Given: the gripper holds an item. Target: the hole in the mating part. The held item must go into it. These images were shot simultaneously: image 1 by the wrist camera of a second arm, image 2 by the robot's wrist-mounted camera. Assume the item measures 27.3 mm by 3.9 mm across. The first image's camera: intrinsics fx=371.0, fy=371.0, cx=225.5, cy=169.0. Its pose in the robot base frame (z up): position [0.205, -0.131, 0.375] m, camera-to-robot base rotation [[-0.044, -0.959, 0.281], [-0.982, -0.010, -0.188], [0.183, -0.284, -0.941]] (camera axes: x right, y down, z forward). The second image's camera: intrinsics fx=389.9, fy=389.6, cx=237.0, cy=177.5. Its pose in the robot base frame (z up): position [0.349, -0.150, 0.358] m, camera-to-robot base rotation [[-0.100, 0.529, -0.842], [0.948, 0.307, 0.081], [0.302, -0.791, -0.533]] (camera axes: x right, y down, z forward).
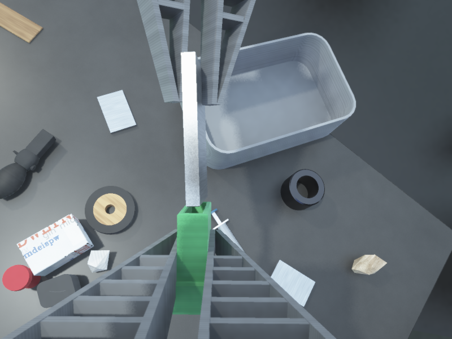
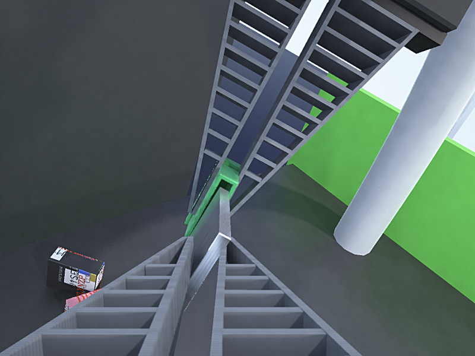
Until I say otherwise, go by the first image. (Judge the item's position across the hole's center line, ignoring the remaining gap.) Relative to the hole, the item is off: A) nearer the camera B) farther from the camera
B
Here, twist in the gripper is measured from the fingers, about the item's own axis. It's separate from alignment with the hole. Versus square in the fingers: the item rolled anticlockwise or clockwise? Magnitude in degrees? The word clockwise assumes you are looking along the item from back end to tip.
Clockwise, 31°
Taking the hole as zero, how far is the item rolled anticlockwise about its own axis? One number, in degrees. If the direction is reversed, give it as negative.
-2
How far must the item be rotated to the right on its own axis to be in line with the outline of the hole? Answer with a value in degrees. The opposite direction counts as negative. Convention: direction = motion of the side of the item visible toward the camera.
2
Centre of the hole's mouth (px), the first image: (196, 206)
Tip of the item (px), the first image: (198, 201)
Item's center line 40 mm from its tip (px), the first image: (194, 74)
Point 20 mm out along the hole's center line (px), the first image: (197, 142)
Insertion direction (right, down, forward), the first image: [-0.01, 1.00, 0.02]
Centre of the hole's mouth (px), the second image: (210, 212)
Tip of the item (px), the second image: (206, 217)
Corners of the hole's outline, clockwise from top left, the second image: (221, 179), (232, 185), (199, 244), (188, 238)
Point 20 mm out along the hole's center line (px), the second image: (206, 232)
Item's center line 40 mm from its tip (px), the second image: (201, 268)
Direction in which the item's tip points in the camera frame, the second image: [-0.04, -0.28, 0.96]
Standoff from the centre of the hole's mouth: 1 mm
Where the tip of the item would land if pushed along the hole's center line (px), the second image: (207, 216)
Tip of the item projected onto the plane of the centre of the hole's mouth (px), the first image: (198, 206)
